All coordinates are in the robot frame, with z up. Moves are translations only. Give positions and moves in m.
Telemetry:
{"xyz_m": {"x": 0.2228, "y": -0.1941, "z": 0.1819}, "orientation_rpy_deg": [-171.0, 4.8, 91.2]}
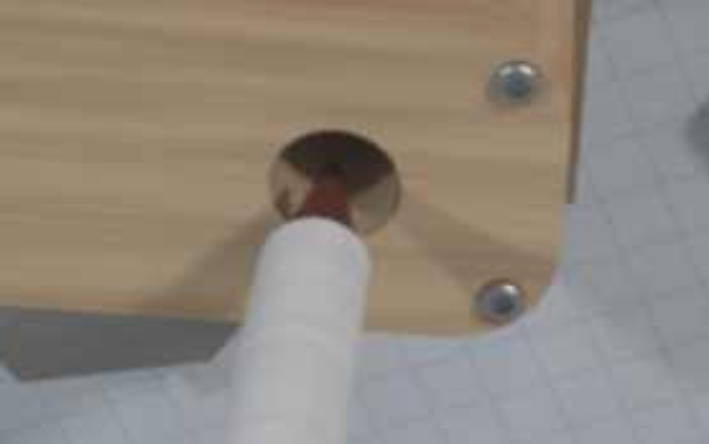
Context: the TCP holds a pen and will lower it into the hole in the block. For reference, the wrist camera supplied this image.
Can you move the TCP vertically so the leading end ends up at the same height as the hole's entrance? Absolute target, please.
{"x": 0.2228, "y": -0.1941, "z": 0.1807}
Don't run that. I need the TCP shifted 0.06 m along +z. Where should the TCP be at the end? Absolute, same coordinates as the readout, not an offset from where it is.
{"x": 0.2228, "y": -0.1941, "z": 0.2419}
